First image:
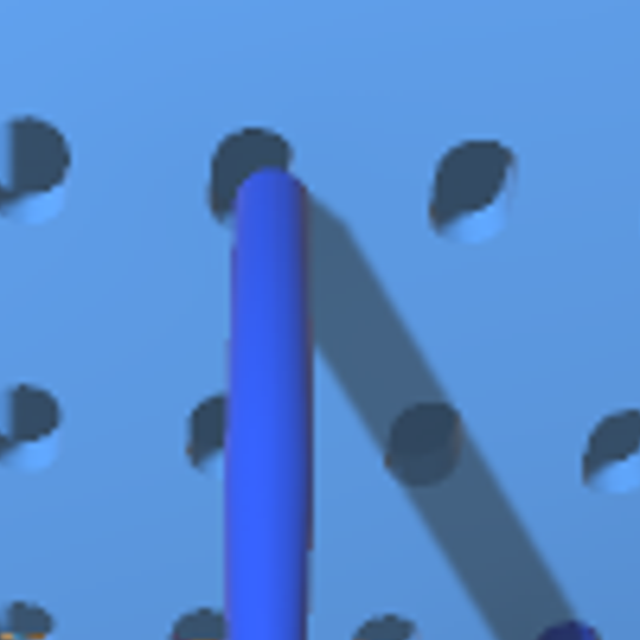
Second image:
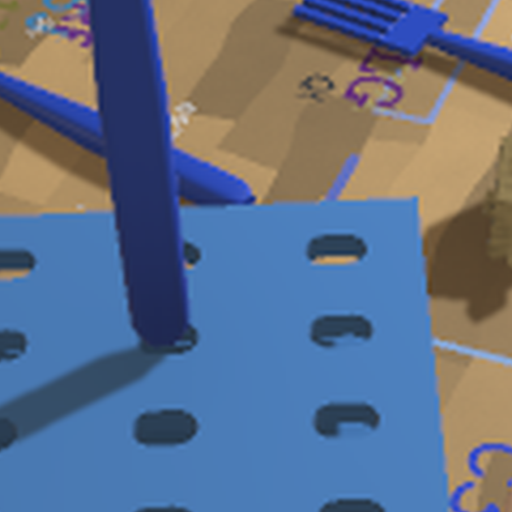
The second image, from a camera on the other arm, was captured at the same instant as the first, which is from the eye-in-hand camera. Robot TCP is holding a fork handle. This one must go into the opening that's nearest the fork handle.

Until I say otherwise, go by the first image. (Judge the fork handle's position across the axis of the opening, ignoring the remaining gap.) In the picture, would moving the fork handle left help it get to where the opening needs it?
Yes

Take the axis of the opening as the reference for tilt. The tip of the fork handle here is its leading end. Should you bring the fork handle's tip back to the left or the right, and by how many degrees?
The left, 3.0°
